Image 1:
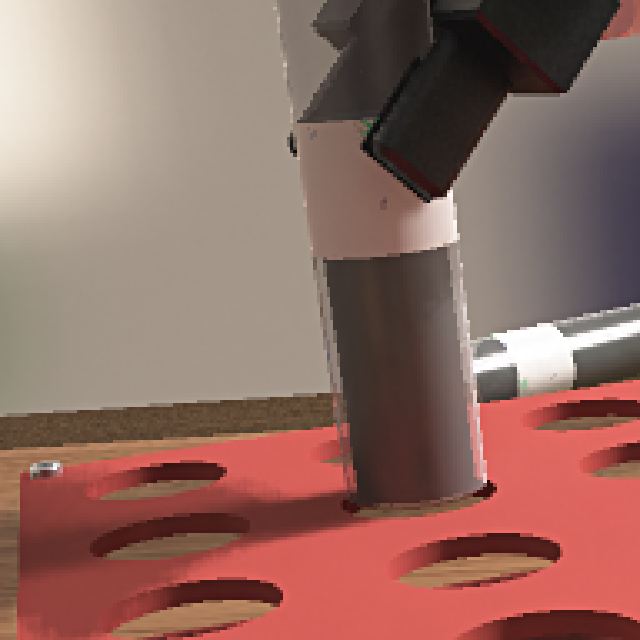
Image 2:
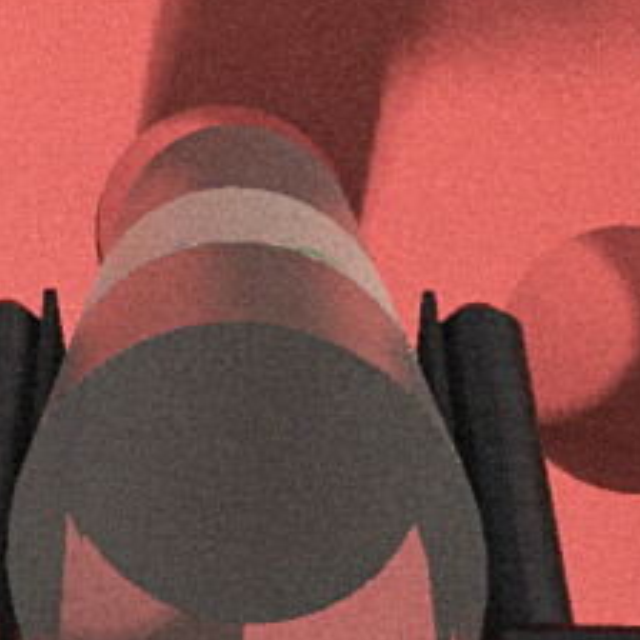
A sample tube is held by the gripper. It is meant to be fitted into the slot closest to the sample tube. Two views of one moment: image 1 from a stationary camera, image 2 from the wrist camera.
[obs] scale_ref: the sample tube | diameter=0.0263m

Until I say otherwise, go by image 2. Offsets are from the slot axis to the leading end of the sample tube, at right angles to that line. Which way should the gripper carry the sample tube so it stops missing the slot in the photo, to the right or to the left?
It should carry it to the left.
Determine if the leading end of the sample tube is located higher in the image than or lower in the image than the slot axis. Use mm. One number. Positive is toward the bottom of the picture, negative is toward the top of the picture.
0
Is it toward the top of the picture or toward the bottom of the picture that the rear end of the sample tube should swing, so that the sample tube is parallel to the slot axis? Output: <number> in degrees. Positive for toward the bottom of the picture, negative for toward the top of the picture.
0
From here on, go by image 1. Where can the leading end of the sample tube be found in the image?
(417, 493)
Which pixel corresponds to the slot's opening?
(419, 496)
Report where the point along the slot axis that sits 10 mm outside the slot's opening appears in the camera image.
(412, 444)
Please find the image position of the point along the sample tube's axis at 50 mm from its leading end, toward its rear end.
(381, 223)
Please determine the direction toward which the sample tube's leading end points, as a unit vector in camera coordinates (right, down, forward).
[0.10, 0.94, 0.34]
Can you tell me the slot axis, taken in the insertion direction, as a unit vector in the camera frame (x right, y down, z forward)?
[0.09, 0.94, 0.34]
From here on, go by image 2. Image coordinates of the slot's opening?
(223, 235)
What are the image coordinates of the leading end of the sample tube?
(236, 239)
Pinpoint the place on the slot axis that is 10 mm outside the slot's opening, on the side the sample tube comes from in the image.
(223, 253)
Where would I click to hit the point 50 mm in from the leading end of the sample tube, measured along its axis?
(238, 358)
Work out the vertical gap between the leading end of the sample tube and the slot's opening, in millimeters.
0 mm
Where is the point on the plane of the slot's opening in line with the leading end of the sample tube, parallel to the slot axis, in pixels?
(236, 239)
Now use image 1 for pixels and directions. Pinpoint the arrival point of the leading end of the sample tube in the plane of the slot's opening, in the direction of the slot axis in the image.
(417, 494)
